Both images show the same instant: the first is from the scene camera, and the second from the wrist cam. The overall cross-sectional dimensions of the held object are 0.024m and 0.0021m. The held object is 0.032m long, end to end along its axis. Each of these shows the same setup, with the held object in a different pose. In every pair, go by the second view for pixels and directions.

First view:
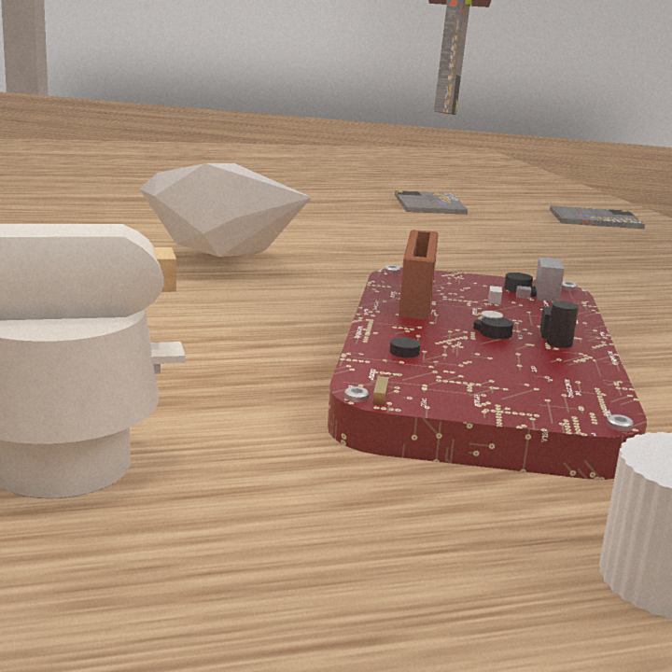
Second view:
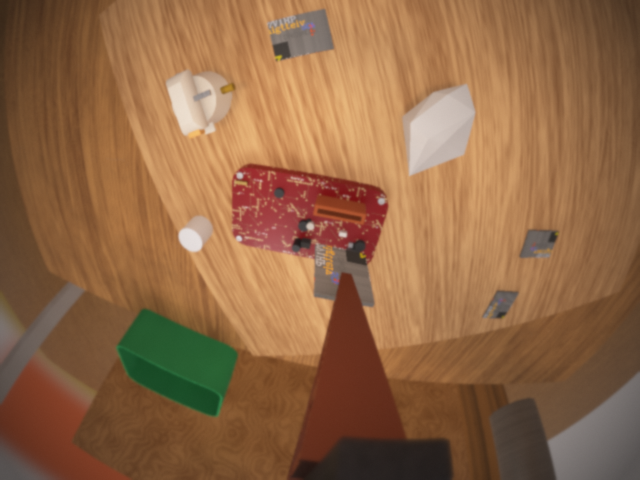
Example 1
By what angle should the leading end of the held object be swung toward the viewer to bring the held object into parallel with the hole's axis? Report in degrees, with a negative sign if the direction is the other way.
-2

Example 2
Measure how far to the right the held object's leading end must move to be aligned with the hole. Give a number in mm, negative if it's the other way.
-2.2

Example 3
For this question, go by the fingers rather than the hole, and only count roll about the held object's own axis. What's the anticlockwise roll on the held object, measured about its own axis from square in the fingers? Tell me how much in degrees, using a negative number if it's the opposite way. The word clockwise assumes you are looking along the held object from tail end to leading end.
-7

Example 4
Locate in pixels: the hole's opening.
[339, 214]

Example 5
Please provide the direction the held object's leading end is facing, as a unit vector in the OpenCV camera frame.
[0.01, -0.57, 0.82]

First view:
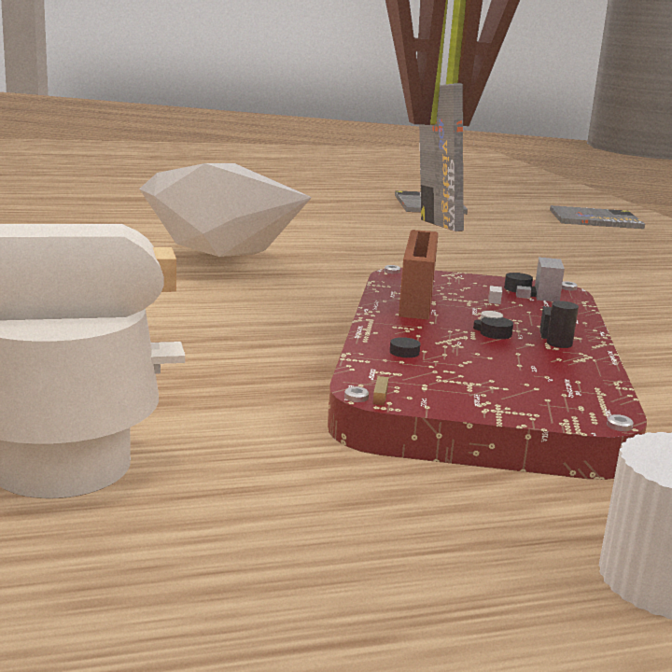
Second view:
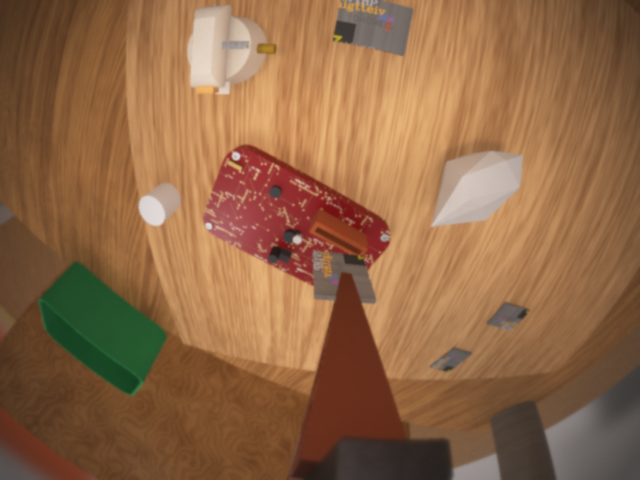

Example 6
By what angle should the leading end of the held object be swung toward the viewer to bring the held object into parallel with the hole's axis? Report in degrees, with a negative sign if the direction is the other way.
3

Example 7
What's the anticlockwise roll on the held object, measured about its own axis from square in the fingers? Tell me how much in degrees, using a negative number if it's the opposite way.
0

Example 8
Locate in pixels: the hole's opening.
[338, 241]

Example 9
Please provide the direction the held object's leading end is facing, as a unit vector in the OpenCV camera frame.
[-0.04, -0.49, 0.87]
